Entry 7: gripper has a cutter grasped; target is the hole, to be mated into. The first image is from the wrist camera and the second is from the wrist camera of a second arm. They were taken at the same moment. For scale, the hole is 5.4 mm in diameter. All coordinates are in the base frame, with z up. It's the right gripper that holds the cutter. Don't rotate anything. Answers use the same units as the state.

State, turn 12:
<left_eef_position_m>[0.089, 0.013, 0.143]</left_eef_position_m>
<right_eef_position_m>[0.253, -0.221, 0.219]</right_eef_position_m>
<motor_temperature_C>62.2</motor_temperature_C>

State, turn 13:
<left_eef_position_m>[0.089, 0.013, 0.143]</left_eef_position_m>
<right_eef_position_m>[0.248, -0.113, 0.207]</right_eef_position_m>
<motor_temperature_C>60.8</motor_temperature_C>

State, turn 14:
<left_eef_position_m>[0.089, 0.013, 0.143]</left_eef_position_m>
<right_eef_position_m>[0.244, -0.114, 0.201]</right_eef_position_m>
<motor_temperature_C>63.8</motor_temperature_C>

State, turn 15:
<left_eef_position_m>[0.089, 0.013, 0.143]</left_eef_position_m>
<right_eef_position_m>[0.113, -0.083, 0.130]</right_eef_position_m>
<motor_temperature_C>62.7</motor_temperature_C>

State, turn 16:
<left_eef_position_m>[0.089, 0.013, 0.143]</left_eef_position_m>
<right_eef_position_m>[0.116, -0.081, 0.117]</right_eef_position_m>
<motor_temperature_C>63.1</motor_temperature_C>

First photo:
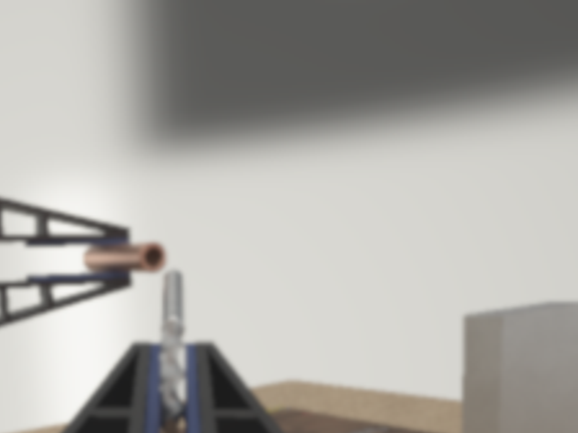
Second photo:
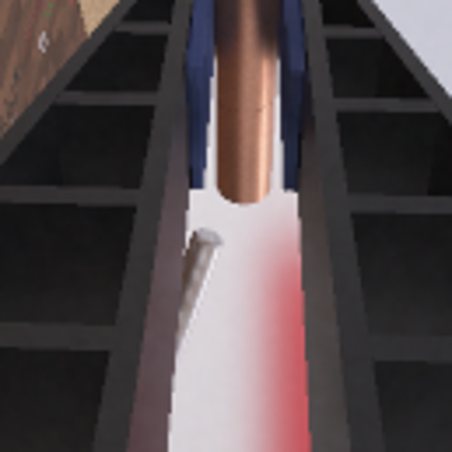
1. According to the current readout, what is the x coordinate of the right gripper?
0.116 m
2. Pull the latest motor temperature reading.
63.1 C
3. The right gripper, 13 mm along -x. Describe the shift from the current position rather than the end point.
[-0.013, 0.000, 0.000]
